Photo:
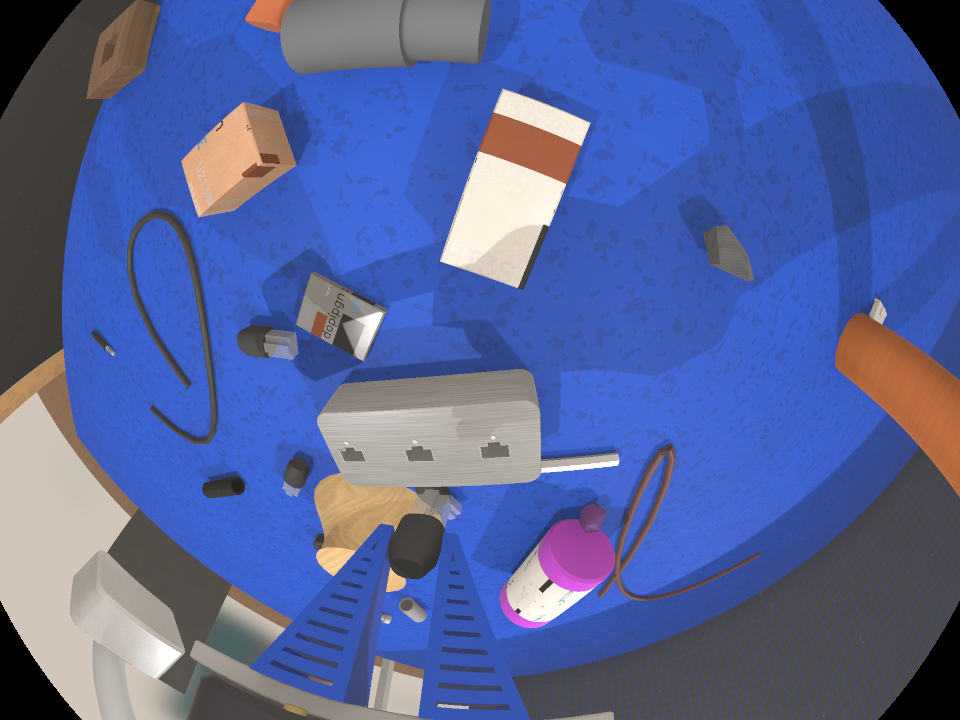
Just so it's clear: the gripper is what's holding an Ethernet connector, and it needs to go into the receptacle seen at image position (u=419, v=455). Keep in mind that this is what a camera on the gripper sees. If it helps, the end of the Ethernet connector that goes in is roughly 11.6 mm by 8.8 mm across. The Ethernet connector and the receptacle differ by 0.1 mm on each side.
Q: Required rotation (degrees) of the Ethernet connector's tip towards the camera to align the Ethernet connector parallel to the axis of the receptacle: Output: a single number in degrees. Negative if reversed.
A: 10
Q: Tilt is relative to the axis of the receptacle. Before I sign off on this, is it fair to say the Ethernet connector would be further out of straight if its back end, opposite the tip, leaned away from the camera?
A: No
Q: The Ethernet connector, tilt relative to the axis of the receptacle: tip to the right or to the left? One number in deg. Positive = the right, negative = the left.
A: 9
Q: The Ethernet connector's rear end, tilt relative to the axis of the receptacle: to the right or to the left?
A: left
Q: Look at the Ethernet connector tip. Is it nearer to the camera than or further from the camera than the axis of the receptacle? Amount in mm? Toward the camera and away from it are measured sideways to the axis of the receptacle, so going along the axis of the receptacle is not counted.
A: 8 mm nearer
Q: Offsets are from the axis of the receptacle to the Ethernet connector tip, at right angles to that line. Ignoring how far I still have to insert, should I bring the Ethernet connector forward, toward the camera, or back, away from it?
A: I should bring it back.
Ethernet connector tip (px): (434, 501)
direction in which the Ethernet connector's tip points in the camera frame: [0.14, -0.26, 0.95]
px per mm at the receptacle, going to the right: 2.2
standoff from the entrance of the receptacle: 29 mm
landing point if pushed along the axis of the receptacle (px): (444, 448)
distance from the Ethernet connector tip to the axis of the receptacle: 13 mm
